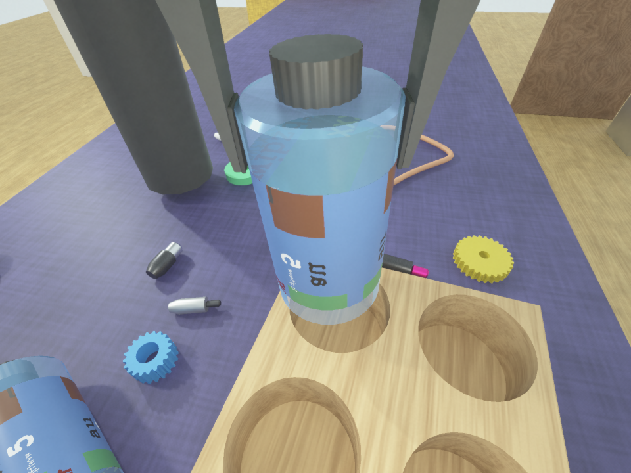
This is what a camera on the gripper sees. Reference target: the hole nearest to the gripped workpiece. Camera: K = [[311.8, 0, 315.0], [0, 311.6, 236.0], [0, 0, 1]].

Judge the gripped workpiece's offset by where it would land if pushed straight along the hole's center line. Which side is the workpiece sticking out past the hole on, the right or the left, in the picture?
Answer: left

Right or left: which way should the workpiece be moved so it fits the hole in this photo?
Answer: right

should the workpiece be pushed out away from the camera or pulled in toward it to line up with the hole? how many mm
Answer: pushed out away from the camera, 2.1 mm

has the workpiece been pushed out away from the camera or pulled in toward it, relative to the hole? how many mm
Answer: pulled in toward the camera, 2.1 mm

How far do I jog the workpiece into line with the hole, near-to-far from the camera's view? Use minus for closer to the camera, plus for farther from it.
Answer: +2.1 mm

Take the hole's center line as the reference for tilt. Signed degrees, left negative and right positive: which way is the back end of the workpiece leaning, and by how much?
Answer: -2.4°
